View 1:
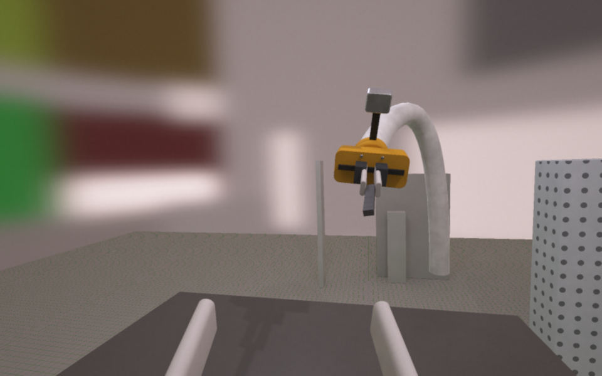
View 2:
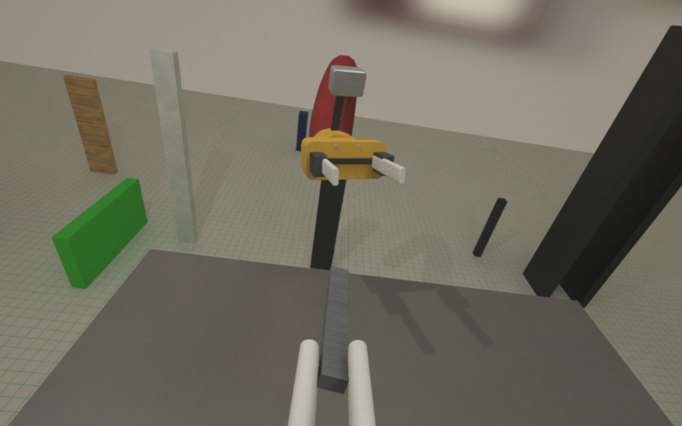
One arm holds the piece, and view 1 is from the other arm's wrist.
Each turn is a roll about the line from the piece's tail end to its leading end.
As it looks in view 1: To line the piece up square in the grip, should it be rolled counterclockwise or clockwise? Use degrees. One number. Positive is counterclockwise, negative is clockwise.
-16
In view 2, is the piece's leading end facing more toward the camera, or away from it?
Away
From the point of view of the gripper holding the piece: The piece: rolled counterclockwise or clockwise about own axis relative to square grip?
Clockwise
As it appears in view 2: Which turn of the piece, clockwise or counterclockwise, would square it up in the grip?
Counterclockwise
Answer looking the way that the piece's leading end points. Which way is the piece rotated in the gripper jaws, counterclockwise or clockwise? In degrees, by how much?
Clockwise, 16°
